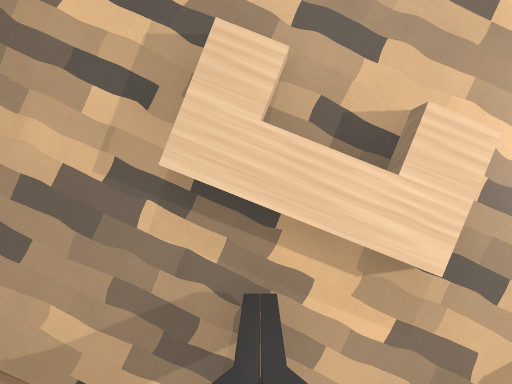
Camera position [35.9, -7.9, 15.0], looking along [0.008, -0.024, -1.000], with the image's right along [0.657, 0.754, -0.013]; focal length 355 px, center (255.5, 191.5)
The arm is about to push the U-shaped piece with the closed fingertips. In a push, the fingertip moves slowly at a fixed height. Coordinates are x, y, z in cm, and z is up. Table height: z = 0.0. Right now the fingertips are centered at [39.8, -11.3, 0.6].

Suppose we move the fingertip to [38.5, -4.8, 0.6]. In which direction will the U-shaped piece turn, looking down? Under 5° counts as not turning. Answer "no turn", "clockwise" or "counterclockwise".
counterclockwise
